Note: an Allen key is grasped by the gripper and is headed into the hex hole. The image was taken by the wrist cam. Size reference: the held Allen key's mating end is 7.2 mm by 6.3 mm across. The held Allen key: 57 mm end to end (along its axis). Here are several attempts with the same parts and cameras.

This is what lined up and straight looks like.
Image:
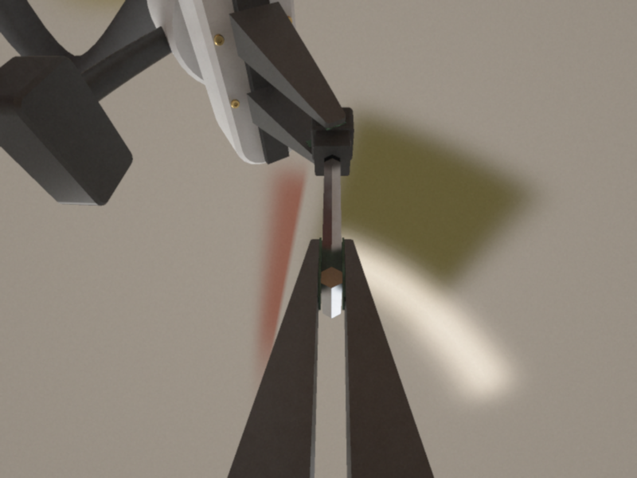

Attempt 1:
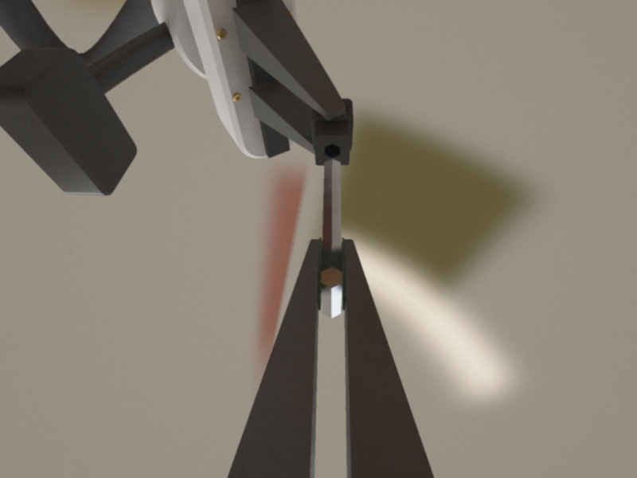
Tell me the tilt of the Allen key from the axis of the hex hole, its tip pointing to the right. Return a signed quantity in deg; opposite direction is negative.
0
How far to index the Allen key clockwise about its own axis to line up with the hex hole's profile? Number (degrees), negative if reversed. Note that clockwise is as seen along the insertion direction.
0
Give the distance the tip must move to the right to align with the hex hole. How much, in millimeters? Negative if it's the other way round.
0.0

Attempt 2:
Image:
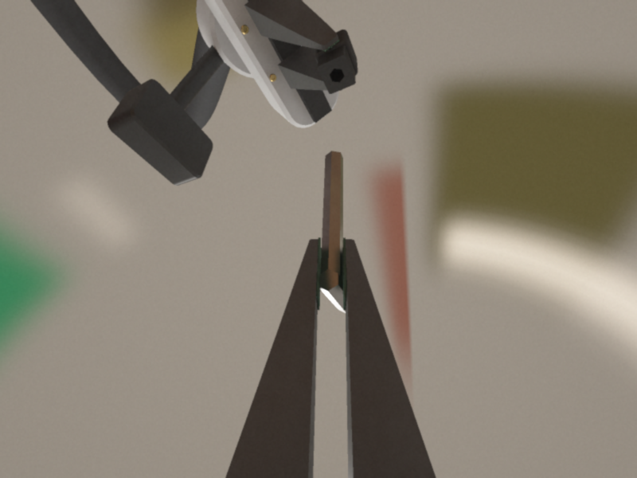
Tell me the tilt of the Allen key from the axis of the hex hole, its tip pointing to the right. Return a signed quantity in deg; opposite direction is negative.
+1
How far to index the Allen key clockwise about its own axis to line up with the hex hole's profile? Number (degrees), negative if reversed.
-6
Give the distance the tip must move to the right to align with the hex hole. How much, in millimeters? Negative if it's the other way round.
+1.3

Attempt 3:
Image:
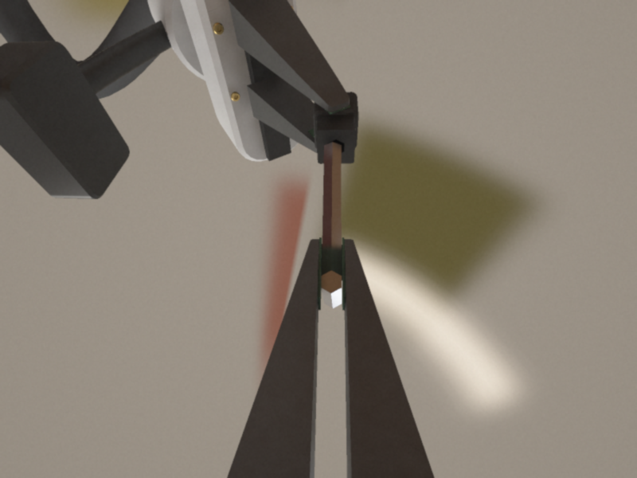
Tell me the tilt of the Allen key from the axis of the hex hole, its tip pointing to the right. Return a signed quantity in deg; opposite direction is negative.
0
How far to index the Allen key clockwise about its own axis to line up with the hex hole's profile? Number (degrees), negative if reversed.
+1
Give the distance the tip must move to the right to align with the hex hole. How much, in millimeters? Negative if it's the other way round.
+1.2

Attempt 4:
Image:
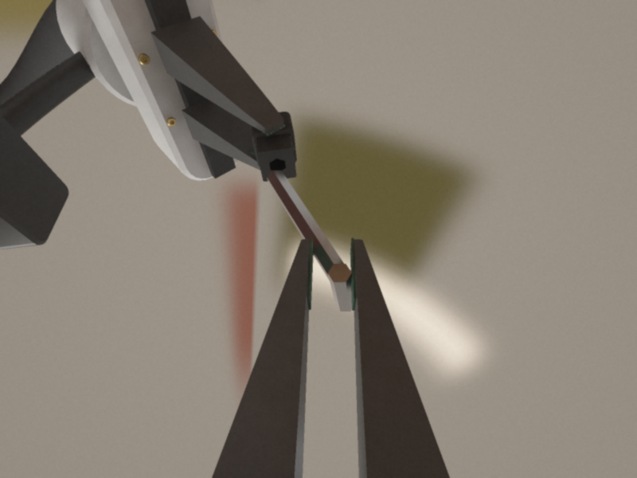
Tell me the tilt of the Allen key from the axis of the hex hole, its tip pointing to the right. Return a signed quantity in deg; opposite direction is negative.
-17
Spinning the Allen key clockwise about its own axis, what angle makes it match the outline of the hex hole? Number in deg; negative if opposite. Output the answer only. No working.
+7
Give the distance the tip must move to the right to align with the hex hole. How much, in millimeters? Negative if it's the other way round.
+1.8

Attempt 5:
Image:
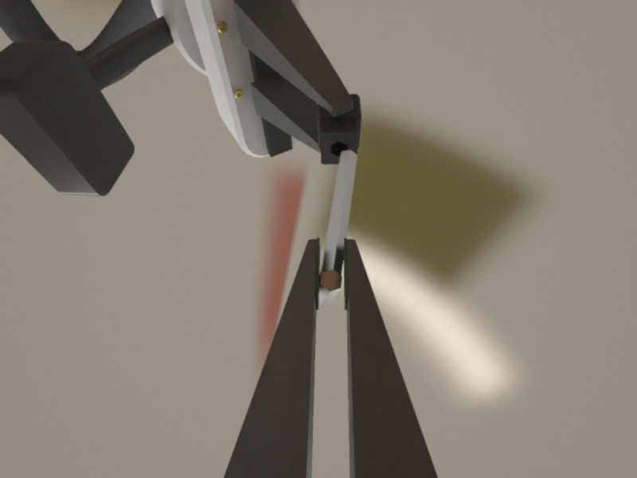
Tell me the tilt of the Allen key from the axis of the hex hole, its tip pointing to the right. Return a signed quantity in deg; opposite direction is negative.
+8
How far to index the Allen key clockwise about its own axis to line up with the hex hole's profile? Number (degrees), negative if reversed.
-12
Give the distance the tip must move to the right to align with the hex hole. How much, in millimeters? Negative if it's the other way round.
-3.5

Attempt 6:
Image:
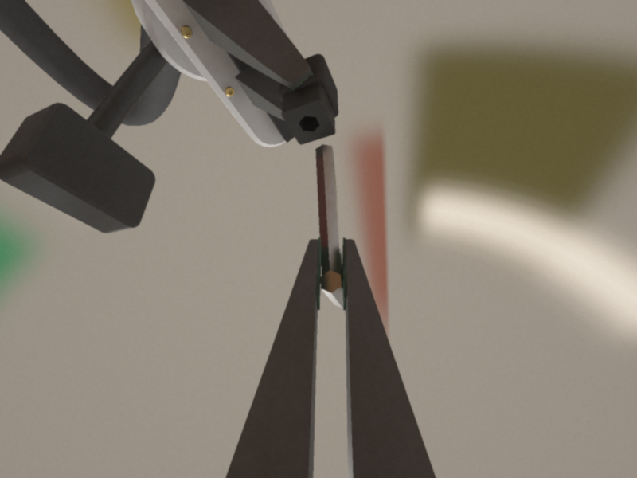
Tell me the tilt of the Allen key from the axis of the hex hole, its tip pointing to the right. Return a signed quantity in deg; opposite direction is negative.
-2
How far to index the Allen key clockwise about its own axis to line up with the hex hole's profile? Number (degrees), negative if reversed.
-9
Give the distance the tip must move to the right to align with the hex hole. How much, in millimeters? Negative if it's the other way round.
-5.5

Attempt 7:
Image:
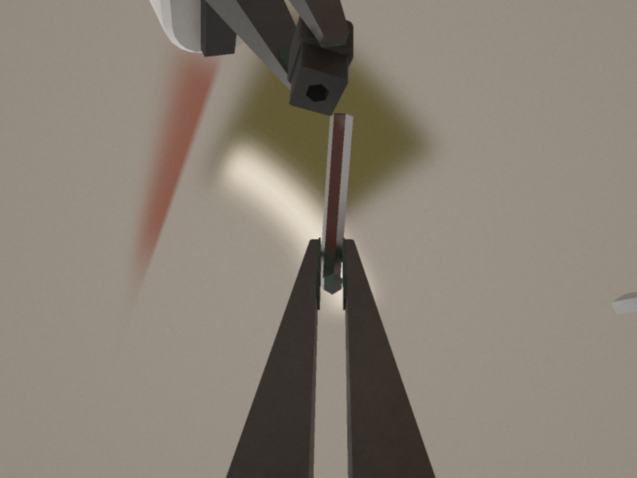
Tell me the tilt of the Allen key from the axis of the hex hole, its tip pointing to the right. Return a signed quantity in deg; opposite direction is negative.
+2
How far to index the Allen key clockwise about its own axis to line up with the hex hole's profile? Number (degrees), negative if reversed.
0
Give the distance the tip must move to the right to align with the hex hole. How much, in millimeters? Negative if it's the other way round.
-7.7
